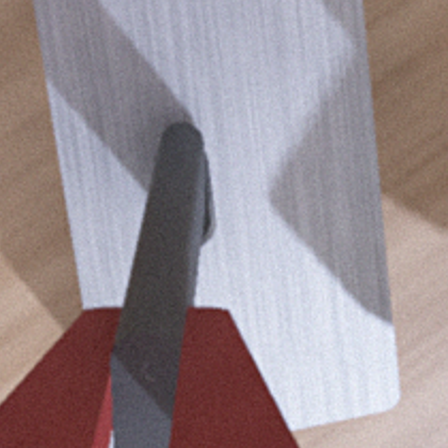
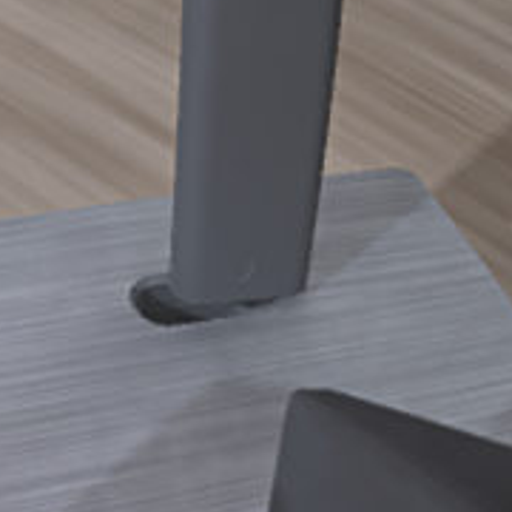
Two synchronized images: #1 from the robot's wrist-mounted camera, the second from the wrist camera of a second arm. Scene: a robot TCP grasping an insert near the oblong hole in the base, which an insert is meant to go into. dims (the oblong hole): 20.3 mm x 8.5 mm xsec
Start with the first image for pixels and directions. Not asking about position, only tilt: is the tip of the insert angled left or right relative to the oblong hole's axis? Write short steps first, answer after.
Tip at (182,173)
50 mm back along its center line: (157,329)
If it were straight, that would be at (218,318)
The difference has a component of 61.1 px left
At about 7.39 px/mm, that's 61.1 / 7.39 = 8.3 mm
Its rear end leans asin(8.3 / 50) = 10° that way, so its tip points right
Answer: right
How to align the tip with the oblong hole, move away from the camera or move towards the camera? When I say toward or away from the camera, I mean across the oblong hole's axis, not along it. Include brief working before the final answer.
The first image: tip at (182,173), oblong hole at (185,195)
The second image: tip at (238,283), oblong hole at (206,293)
Let g be the gap along the axis, d the offset away from the first image's camera, and s the offset to the right in the first image
s ≈ 0.5 mm
In the first image it looks -3.8 mm out along the axis: 0.42 g + 0.91 d = -3.8
In the second image it looks 2.2 mm out along the axis: 0.73 g - 0.38 d - 0.57 s = 2.2
Solving: g = 1.0 mm, d = -4.6 mm
Answer: away
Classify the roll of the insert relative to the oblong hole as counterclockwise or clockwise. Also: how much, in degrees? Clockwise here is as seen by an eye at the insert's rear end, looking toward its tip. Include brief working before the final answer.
Across its tip, its midline runs from (160,173) to (204,173)
Matched to the oblong hole, that would run from (160,176) to (204,171)
So it's rolled about 6° clockwise
Answer: clockwise, 6°
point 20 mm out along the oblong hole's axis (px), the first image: (196,245)
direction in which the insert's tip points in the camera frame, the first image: [0.00, -0.22, 0.97]
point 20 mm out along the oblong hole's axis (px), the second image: (227,179)
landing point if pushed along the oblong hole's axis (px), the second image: (237,288)
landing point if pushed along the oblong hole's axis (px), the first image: (182,171)
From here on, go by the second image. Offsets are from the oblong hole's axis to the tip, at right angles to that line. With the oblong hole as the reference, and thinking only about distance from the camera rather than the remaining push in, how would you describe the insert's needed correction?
Closer to the camera
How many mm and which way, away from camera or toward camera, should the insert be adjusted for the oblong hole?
2.3 mm toward the camera.
